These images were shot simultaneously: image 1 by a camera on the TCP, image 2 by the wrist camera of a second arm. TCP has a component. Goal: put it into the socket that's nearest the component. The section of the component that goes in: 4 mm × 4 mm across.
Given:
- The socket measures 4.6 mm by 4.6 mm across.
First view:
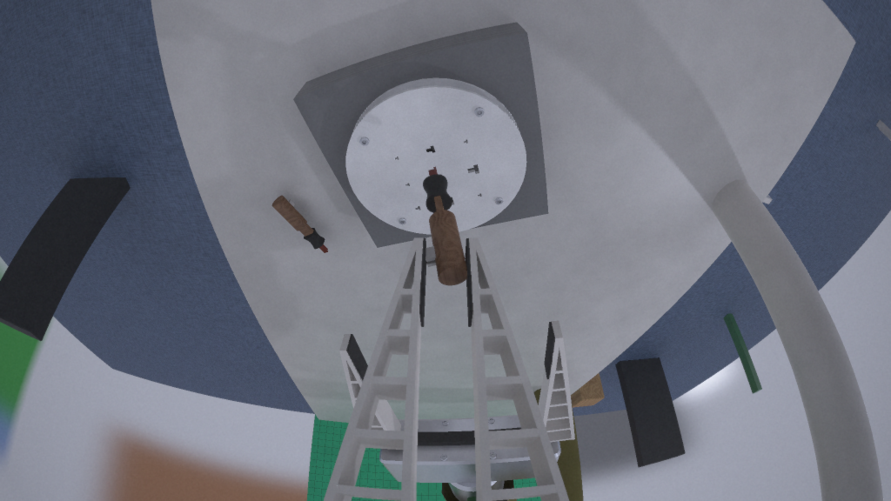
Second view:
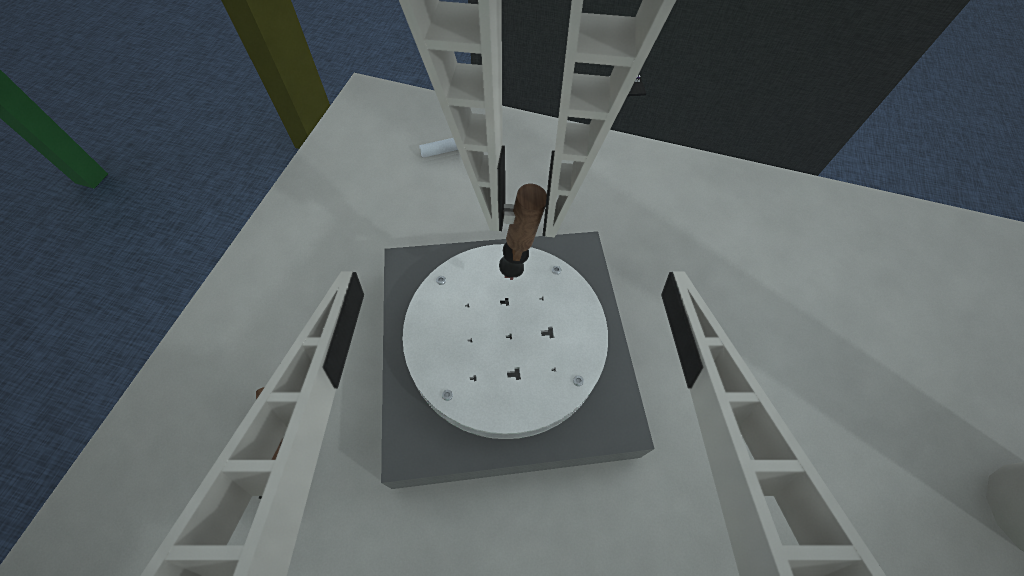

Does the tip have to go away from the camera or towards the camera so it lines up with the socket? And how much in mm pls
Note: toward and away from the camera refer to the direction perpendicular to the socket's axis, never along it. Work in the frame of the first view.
2.4 mm away
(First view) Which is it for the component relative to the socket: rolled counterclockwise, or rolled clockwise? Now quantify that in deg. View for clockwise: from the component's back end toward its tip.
Hard to tell from this view: somewhere between 16° clockwise and 19° counterclockwise. A closer look or another angle would help.
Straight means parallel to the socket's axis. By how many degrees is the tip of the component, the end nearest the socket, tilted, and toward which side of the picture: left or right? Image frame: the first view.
7° to the left
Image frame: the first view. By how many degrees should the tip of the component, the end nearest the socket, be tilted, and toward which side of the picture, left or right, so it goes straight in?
7° to the right
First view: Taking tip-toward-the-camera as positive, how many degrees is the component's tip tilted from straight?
2 degrees
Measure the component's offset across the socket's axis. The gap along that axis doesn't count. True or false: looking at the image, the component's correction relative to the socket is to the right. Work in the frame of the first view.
False
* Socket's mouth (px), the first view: [430, 149]
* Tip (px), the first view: [432, 170]
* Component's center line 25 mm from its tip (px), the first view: [439, 204]
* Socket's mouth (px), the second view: [504, 302]
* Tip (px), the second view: [508, 276]
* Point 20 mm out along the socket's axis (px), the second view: [505, 283]
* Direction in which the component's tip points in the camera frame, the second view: [-0.14, 0.43, 0.89]
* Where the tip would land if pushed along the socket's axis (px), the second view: [507, 298]
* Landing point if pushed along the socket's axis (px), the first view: [432, 146]
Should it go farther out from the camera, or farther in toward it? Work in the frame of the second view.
Farther in toward the camera, 2.2 mm.
